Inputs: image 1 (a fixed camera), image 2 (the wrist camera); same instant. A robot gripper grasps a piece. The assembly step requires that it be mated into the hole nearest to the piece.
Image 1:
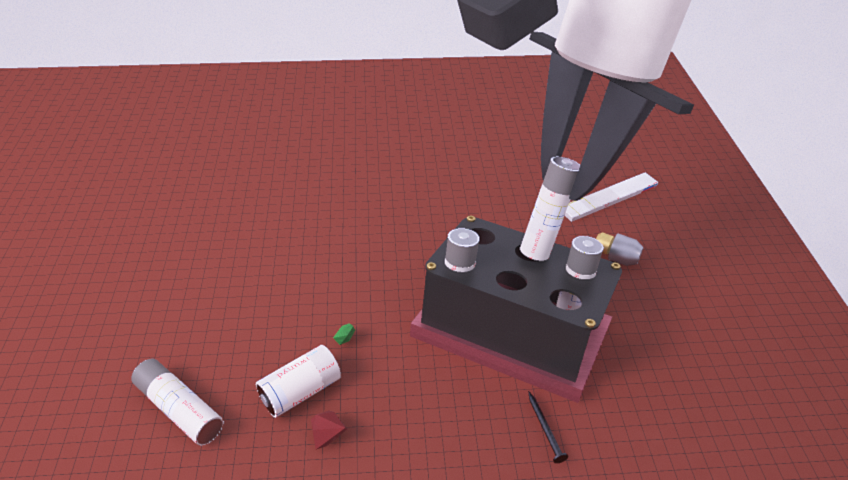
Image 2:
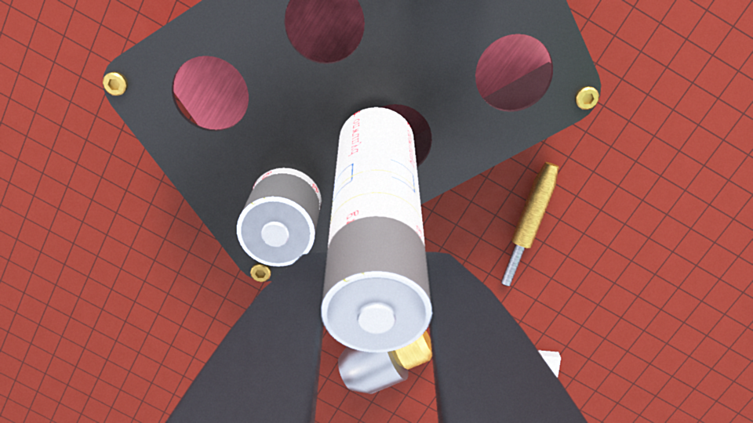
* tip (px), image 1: (534, 252)
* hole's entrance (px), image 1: (529, 252)
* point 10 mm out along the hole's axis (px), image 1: (532, 241)
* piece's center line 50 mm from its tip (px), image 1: (557, 190)
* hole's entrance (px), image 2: (395, 140)
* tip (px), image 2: (376, 141)
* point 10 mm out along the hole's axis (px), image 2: (396, 151)
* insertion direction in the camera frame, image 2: [0.00, -0.42, 0.91]
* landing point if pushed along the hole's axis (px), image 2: (376, 137)
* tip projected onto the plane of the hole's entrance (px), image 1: (533, 256)
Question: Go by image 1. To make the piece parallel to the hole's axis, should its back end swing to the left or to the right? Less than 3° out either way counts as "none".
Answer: left
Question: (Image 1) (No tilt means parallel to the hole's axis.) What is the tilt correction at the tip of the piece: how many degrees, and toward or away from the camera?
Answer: 7.4° away from the camera
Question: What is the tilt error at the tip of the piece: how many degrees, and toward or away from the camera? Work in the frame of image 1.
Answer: 7.4° toward the camera
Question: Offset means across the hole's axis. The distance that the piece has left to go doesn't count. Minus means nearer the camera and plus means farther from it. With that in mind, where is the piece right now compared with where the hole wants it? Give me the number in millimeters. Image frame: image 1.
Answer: -4.4 mm
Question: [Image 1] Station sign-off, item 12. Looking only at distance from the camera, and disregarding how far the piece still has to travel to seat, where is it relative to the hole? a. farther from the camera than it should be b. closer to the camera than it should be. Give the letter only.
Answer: b
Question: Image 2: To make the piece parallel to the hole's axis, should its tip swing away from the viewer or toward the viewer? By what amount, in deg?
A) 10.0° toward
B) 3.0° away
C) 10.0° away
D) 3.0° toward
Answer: C
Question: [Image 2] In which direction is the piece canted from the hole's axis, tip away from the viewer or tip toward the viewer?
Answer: toward
